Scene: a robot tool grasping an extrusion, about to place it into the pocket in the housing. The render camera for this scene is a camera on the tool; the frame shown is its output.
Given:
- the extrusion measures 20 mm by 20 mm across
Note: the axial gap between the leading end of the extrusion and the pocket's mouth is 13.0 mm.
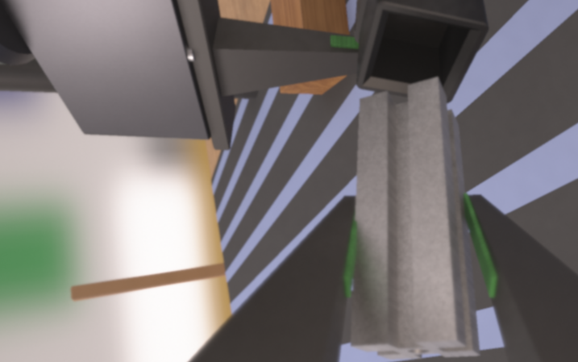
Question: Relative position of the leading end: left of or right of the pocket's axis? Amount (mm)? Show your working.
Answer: Leading end at (411, 112), pocket at (417, 59)
Gap along the axis ≈ 13.0 mm
Pushed straight in, it lands at (410, 76)
Its miss has a component of 8.6 px left
Scale that way ≈ 3.74 px/mm
Offset = 8.6 / 3.74 = 2.3 mm
Answer: left, 2.3 mm
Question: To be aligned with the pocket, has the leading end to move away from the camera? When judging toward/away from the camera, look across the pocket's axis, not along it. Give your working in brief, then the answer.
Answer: Leading end at (411, 112), pocket at (417, 59)
Gap along the axis ≈ 13.0 mm
Pushed straight in, it lands at (410, 76)
Its miss has a component of 16.5 px away from the camera
Scale that way ≈ 2.88 px/mm
Offset = 16.5 / 2.88 = 5.7 mm
Answer: no
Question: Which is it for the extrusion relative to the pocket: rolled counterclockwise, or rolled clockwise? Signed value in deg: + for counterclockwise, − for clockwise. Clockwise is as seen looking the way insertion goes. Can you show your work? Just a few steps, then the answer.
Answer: Across its leading end, its midline runs from (375, 121) to (449, 102)
Matched to the pocket, that would run from (373, 106) to (447, 117)
So it's rolled about 36° counterclockwise
Answer: 36
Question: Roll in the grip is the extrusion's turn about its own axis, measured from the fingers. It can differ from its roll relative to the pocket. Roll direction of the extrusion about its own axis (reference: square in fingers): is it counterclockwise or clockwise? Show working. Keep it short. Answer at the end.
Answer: Across its leading end, its midline runs from (375, 121) to (449, 102)
Square in the fingers, that would run from (372, 112) to (450, 111)
So it's rolled about 21° counterclockwise
Answer: counterclockwise
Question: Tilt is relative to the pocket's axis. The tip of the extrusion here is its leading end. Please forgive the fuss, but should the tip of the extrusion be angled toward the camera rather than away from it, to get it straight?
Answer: No
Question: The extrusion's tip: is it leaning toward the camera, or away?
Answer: toward
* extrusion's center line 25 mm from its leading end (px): (414, 198)
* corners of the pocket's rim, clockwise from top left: (388, 18), (471, 35), (442, 94), (370, 81)
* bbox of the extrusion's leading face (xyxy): [359, 77, 458, 141]
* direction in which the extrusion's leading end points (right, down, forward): [0.01, -0.88, 0.47]
